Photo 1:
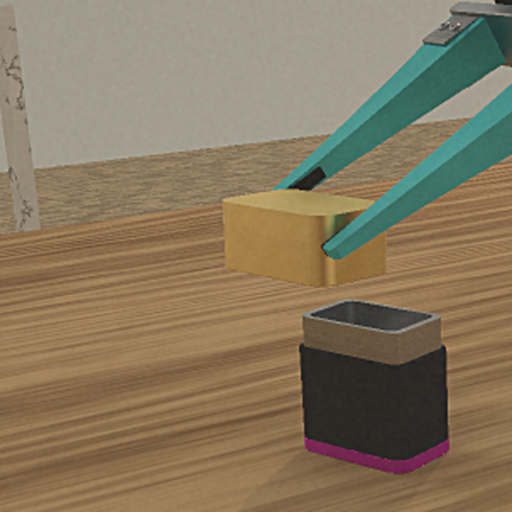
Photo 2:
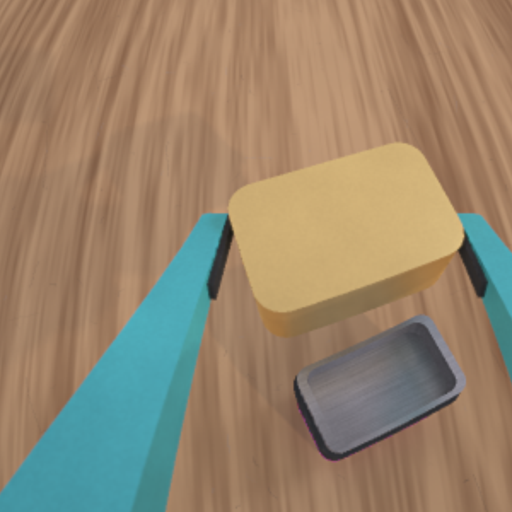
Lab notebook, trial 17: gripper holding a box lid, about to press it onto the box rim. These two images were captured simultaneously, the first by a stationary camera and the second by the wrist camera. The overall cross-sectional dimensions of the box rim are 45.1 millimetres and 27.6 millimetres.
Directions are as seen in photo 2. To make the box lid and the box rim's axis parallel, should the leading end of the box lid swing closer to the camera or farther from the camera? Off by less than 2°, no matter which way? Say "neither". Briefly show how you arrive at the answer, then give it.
Leading end at (340, 258)
20 mm back along its center line: (345, 224)
If it were straight, that would be at (344, 222)
The difference has a component of 1.9 px closer to the camera
At about 3.78 px/mm, that's 1.9 / 3.78 = 0.5 mm
Its back end leans asin(0.5 / 20) = 1° that way, so its leading end points farther from the camera
So: neither
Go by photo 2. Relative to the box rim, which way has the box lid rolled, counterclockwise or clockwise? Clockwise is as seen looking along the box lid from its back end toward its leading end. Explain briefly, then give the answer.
Across its leading end, its midline runs from (250, 287) to (423, 229)
Matched to the box rim, that would run from (253, 293) to (420, 224)
So it's rolled about 5° clockwise
So: clockwise
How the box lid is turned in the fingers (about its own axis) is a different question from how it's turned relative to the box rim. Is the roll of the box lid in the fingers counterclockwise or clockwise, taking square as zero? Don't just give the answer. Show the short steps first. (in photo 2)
Across its leading end, its midline runs from (250, 287) to (423, 229)
Square in the fingers, that would run from (247, 256) to (431, 257)
So it's rolled about 20° counterclockwise
So: counterclockwise
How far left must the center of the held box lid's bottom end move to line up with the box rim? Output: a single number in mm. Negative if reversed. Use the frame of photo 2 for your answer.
-21.3
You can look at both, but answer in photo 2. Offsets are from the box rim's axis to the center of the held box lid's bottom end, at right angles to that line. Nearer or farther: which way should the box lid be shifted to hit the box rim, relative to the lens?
Nearer
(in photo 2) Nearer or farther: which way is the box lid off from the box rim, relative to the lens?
Farther
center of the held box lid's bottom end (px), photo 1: (305, 269)
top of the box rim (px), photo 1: (370, 315)
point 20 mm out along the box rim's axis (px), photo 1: (368, 260)
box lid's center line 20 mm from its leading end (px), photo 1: (303, 209)
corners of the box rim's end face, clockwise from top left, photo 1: (297, 315), (347, 298), (445, 315), (396, 334)
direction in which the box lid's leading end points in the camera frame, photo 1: [0.00, 0.95, 0.31]
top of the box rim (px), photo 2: (383, 381)
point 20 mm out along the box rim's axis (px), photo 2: (393, 367)
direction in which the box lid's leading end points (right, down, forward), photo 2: [-0.03, 0.55, 0.83]
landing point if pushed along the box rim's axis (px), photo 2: (337, 289)
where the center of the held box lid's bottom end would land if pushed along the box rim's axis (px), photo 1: (309, 337)
